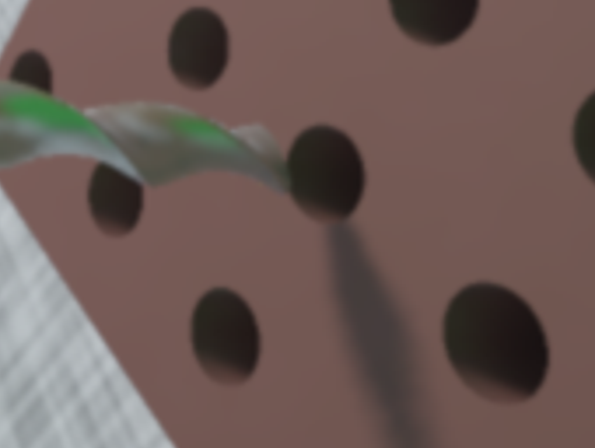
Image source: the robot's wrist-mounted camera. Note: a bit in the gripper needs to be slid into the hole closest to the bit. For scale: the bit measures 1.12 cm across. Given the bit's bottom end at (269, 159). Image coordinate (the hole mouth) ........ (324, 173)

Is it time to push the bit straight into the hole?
Yes. It's lined up and straight, so guide it straight in.

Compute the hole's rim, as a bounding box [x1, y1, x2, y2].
[285, 124, 365, 224]

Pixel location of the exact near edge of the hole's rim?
(365, 179)

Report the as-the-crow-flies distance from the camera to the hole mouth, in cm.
20.6 cm

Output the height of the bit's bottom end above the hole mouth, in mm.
11 mm

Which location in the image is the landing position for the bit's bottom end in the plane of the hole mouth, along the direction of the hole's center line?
(321, 166)

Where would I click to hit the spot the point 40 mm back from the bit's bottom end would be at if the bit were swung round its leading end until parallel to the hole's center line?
(58, 131)
